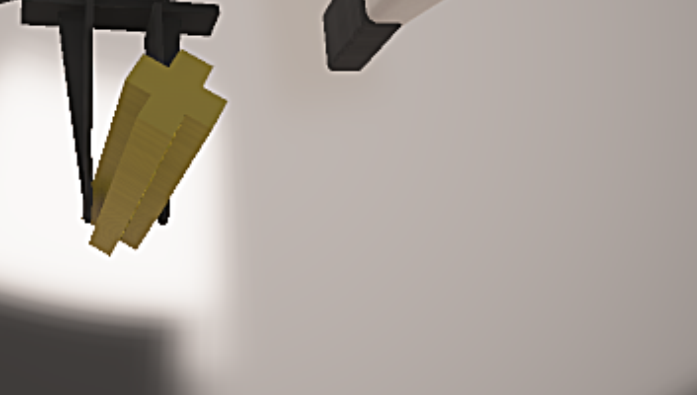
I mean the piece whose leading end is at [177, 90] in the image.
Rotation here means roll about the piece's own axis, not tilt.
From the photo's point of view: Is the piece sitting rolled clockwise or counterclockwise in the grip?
Clockwise

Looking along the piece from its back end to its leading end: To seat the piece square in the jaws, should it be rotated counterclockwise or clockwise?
Clockwise

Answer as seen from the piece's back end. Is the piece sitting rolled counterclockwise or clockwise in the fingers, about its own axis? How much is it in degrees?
Counterclockwise, 31°
